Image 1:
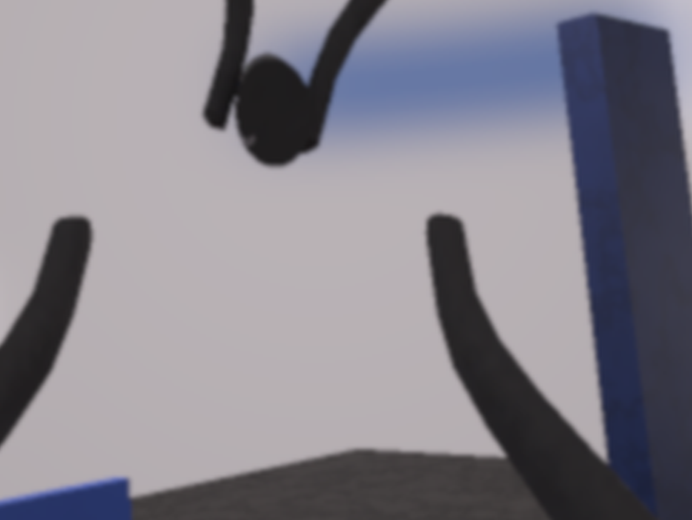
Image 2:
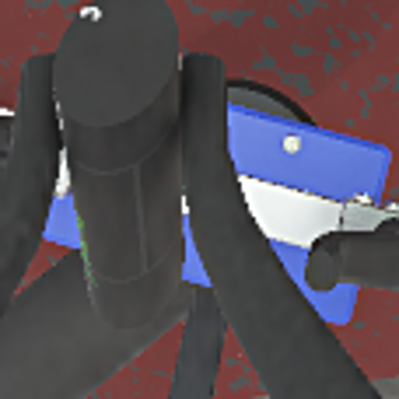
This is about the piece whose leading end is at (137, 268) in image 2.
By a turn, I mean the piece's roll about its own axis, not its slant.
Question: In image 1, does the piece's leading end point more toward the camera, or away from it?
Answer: Toward

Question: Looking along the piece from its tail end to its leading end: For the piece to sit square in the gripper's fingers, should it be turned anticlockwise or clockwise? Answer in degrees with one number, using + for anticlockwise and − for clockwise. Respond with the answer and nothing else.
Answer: 19.9

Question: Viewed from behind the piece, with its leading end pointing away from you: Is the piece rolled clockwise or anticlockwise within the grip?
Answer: Clockwise

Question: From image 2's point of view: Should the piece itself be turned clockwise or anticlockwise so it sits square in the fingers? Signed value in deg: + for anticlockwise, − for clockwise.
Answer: 19.9

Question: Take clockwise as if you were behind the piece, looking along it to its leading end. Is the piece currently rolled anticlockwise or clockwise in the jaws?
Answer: Clockwise
